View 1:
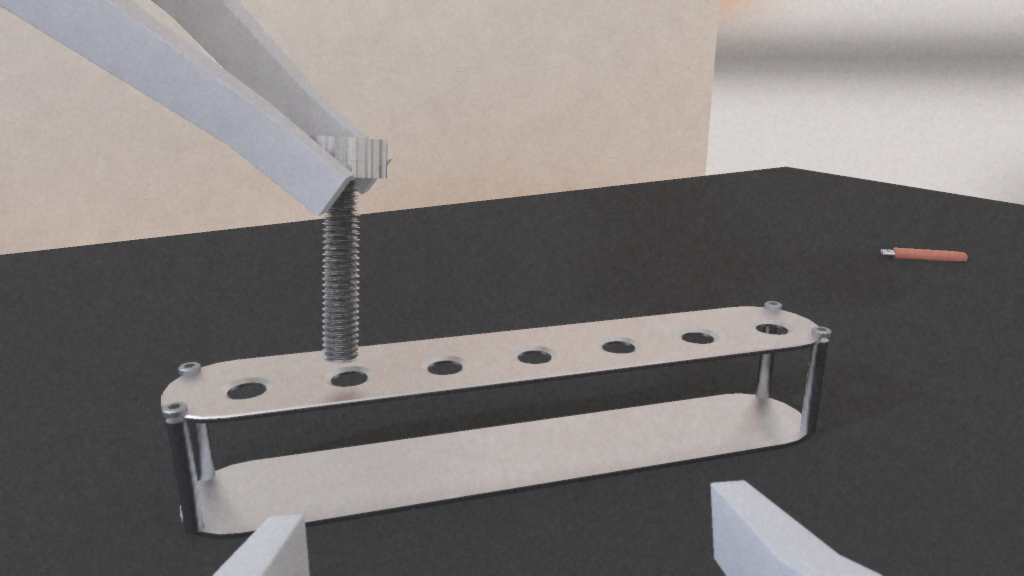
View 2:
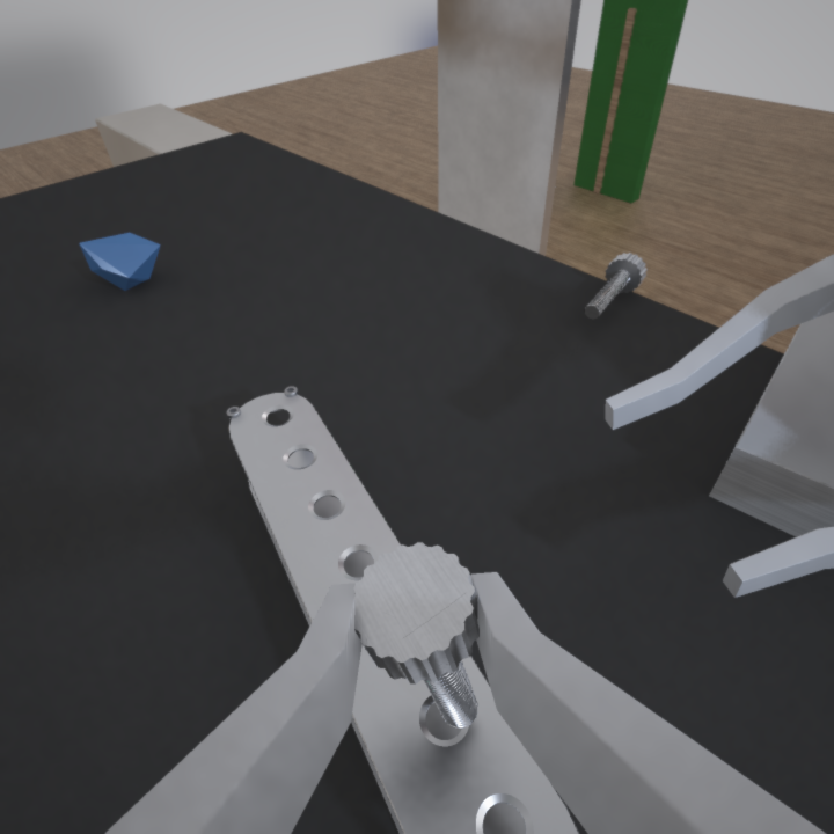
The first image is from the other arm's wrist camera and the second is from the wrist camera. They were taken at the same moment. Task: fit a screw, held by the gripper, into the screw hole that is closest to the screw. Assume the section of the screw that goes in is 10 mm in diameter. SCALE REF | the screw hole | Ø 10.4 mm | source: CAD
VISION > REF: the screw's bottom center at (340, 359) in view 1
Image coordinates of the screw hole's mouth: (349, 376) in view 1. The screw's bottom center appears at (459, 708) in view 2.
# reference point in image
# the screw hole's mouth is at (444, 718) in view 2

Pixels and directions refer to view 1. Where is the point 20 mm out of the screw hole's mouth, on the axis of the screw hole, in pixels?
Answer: (343, 310)
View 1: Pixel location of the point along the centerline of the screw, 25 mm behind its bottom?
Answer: (341, 269)
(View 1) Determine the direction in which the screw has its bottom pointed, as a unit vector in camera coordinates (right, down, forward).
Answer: [-0.04, 0.99, 0.15]
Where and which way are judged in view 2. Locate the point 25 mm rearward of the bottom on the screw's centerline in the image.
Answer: (443, 671)
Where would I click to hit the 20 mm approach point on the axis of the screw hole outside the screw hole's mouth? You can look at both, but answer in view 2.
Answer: (444, 690)
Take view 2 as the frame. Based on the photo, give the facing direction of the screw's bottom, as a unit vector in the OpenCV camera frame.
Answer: [0.21, 0.71, 0.68]
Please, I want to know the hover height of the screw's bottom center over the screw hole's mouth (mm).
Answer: 7 mm
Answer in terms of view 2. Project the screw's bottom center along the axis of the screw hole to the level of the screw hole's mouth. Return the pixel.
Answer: (459, 717)
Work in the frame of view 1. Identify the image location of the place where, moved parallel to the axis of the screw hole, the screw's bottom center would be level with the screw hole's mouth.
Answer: (342, 382)
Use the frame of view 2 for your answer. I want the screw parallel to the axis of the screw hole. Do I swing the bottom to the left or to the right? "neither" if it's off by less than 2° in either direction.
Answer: left
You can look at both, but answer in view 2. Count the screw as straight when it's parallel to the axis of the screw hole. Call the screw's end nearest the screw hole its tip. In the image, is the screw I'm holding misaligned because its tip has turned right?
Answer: Yes
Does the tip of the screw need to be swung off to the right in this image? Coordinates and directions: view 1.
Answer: Yes.
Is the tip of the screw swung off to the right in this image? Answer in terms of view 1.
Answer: No.
